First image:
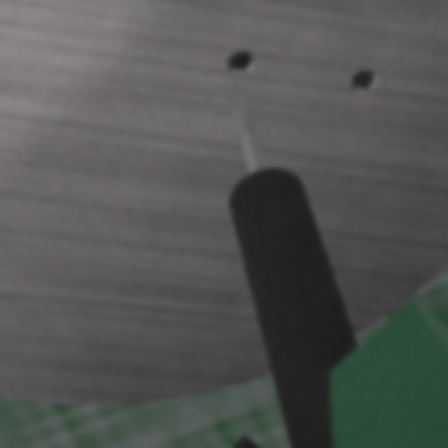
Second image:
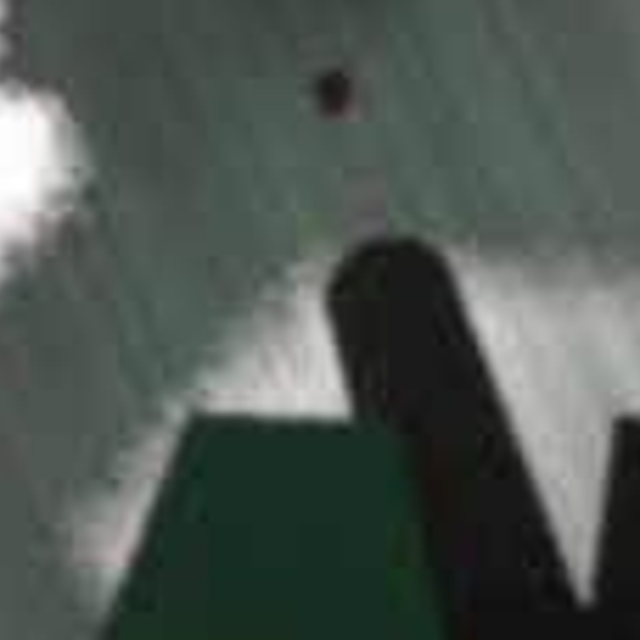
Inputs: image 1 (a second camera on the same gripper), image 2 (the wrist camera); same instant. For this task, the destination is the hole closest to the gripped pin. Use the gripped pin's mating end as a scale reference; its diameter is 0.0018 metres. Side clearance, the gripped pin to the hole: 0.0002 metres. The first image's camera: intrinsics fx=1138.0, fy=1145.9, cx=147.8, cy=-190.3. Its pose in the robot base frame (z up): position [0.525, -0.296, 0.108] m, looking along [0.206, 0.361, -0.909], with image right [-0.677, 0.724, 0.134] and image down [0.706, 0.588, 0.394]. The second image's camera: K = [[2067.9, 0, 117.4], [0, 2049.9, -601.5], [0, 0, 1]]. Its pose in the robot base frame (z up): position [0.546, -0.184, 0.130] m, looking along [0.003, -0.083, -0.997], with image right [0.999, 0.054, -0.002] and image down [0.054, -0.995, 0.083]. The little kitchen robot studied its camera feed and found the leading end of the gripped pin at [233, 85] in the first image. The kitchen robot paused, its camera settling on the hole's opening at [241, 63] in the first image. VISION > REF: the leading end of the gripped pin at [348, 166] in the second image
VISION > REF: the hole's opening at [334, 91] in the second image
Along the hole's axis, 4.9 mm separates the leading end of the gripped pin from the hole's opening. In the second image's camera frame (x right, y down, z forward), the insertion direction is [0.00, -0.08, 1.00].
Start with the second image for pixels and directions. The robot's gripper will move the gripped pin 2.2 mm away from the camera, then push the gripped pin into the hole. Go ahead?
Not yet. That move goes the wrong way. Move the gripped pin 2.2 mm toward the camera. Then push it straight in.
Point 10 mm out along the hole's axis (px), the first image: [263, 127]
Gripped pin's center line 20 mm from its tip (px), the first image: [280, 244]
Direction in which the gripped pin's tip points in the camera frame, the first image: [-0.13, -0.43, 0.90]
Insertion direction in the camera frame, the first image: [-0.13, -0.39, 0.91]
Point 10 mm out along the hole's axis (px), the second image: [353, 170]
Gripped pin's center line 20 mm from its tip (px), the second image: [409, 357]
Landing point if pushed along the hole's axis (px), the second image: [339, 128]
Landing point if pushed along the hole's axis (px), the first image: [223, 55]
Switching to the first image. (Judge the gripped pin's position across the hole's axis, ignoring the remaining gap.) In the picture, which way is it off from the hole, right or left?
left
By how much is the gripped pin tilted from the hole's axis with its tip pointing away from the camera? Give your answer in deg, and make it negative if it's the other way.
-1.8
